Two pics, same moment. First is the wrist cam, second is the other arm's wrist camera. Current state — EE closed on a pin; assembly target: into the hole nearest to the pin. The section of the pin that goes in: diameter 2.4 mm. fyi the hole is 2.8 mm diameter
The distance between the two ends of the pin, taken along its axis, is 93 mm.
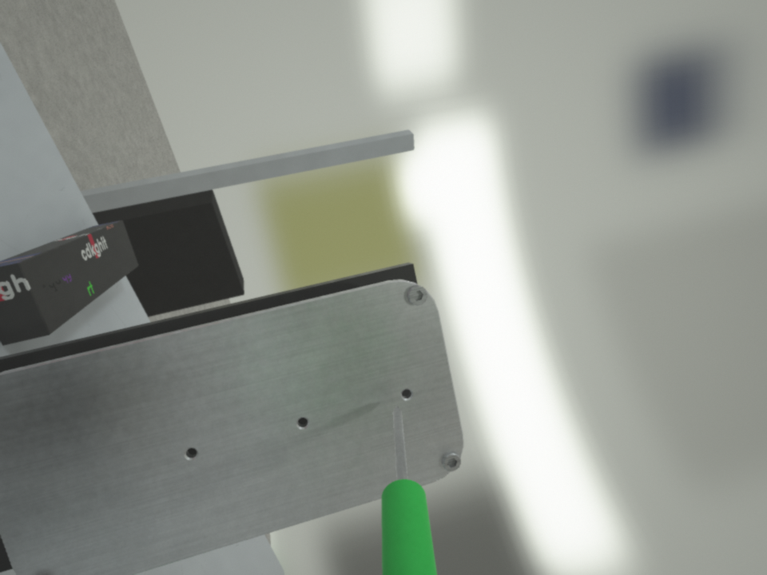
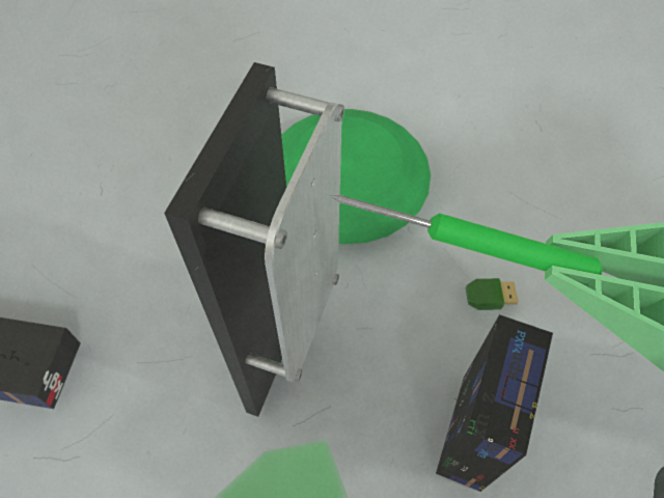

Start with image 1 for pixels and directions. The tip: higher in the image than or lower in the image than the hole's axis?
lower

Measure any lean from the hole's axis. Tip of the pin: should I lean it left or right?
Left.

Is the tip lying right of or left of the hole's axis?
left

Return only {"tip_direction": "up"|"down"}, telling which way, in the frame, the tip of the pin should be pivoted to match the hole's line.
{"tip_direction": "down"}

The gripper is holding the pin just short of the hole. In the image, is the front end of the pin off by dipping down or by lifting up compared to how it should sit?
up

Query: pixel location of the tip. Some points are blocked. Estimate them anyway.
[396, 405]

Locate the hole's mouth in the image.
[406, 394]

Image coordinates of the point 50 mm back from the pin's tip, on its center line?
[408, 556]

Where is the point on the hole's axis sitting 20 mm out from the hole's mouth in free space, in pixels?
[425, 421]

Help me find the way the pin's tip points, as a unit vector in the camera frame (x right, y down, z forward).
[-0.01, -0.27, 0.96]

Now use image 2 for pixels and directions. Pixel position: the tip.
[329, 195]

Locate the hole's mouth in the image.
[312, 183]

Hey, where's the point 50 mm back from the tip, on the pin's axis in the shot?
[476, 237]

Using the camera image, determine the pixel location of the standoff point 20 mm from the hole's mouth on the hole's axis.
[373, 200]

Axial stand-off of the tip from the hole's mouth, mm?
5.7 mm

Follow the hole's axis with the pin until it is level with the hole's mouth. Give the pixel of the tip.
[313, 191]

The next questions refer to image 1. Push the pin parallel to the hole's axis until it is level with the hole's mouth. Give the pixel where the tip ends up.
[392, 398]
